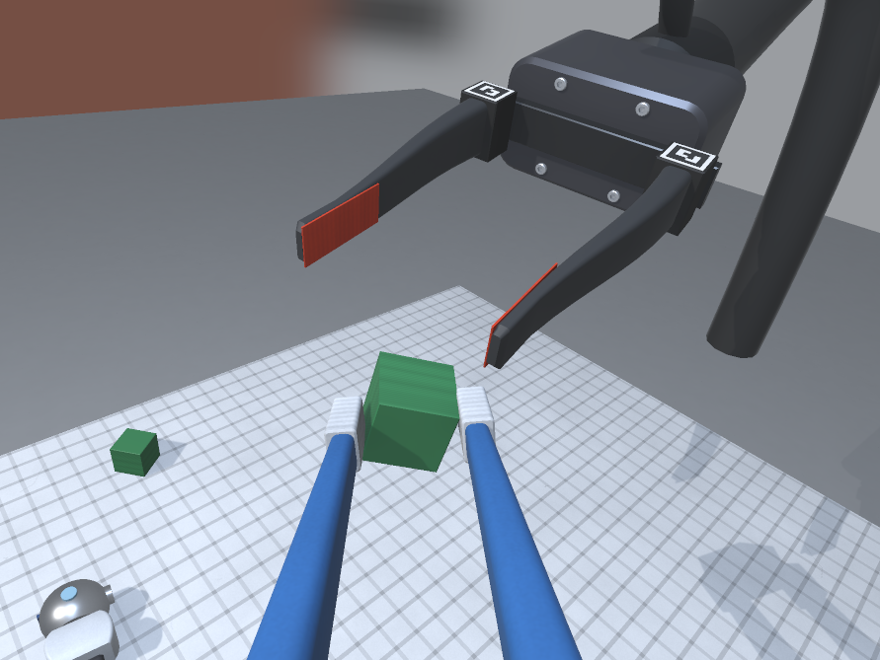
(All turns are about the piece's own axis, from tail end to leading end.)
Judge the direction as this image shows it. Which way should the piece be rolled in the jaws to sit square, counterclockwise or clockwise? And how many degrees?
counterclockwise, 20°
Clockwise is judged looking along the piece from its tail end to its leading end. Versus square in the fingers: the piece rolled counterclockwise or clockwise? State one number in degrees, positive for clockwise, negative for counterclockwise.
20
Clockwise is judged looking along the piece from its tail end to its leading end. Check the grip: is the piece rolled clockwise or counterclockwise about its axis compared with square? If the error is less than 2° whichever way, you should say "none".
clockwise
